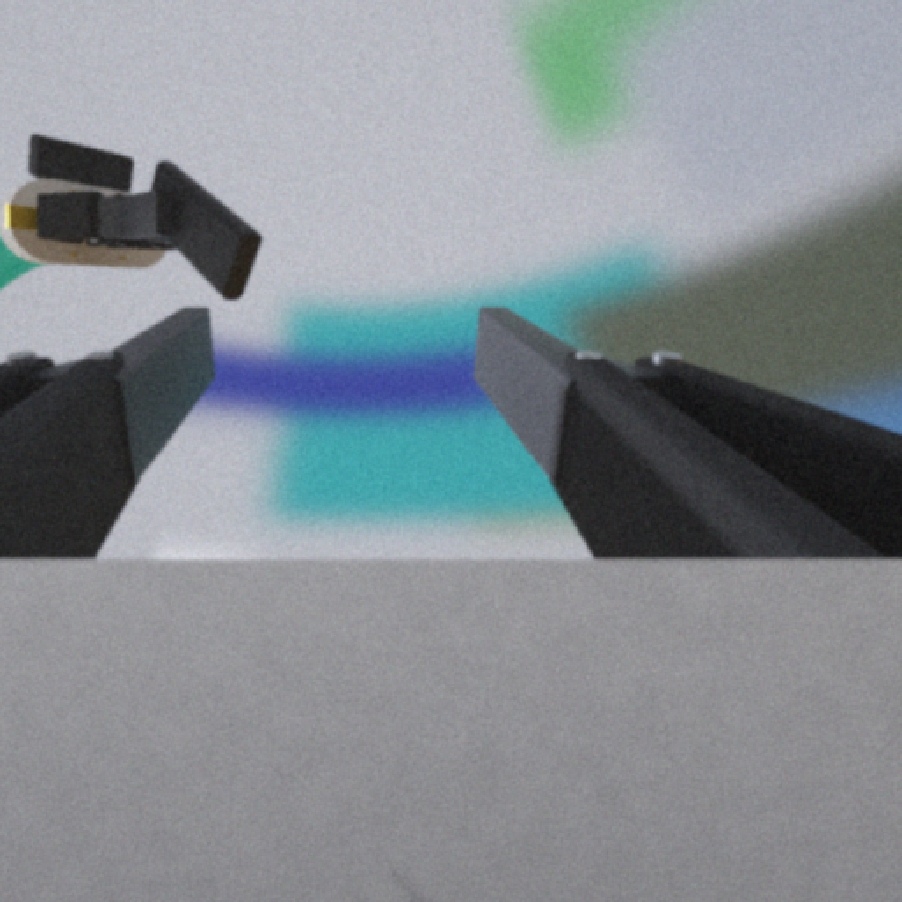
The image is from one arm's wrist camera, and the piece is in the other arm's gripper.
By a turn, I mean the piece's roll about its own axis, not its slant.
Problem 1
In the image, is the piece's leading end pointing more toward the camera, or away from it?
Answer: toward

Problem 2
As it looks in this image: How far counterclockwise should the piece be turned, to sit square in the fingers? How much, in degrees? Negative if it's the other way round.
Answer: -0.3
